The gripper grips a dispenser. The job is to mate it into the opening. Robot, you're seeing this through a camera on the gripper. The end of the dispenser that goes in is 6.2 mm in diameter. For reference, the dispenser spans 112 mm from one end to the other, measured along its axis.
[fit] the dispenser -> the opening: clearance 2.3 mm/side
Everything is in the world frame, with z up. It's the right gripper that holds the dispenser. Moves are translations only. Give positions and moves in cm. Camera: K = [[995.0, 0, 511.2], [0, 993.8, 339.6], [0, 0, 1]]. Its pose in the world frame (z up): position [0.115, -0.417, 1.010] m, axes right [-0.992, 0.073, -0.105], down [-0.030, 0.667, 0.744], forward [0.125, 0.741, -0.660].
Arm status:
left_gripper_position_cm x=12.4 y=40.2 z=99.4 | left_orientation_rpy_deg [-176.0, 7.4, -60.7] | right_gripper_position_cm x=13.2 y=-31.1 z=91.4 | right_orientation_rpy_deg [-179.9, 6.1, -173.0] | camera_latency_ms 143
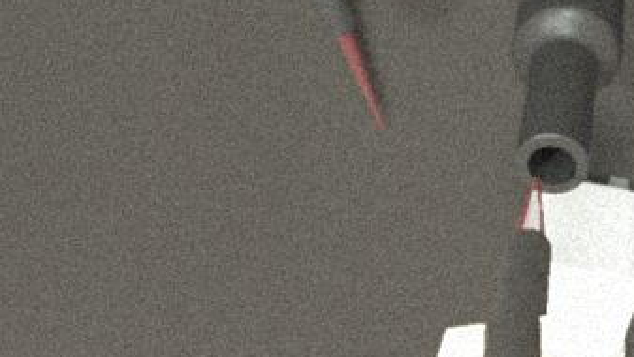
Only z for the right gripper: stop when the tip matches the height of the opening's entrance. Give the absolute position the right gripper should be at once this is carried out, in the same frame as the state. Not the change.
x=13.2 y=-31.1 z=90.2
